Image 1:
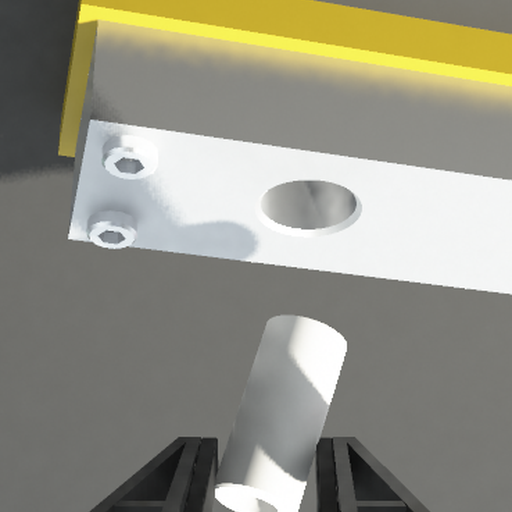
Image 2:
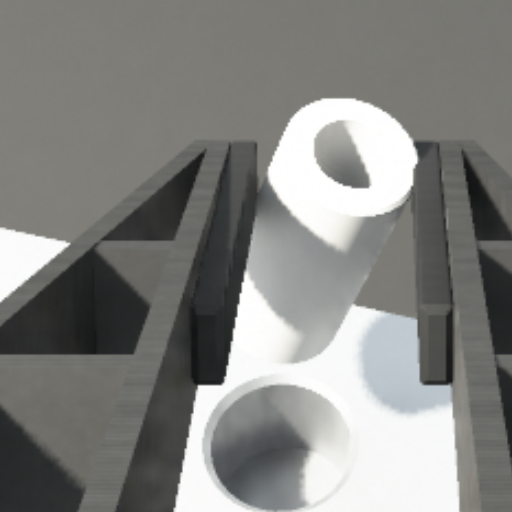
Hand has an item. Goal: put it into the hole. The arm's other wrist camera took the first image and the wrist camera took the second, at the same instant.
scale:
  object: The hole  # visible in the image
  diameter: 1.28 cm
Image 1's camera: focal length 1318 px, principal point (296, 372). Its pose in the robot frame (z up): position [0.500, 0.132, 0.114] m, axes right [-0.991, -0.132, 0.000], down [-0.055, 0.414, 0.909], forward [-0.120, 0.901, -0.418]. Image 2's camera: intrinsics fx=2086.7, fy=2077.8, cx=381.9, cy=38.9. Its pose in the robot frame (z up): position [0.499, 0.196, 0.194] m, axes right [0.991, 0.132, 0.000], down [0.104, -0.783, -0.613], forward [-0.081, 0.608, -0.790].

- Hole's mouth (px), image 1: (308, 209)
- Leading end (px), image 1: (306, 336)
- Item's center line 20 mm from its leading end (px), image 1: (262, 475)
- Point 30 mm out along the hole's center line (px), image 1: (309, 418)
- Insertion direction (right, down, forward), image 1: [0.00, -0.91, 0.42]
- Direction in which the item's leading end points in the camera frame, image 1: [0.28, -0.88, 0.39]
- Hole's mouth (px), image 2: (280, 442)
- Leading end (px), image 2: (278, 307)
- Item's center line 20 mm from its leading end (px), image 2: (339, 181)
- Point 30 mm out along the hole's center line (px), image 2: (266, 269)
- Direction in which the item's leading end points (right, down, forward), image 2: [-0.28, 0.59, 0.75]
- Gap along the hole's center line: 17 mm
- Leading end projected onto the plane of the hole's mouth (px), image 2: (285, 399)
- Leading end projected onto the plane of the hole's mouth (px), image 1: (306, 226)
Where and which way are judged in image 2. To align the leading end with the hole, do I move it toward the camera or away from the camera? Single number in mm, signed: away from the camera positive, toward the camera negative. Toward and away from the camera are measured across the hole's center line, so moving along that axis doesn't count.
-4
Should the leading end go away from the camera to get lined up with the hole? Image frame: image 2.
No
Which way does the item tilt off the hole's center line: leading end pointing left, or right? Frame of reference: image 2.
Left
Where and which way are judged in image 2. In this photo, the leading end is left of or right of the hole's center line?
Right
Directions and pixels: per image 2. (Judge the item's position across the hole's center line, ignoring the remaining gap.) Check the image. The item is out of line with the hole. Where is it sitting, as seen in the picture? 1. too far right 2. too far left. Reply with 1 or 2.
1
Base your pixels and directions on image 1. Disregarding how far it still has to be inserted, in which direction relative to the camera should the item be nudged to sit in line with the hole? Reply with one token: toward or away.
toward
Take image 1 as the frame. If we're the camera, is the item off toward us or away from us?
away from us
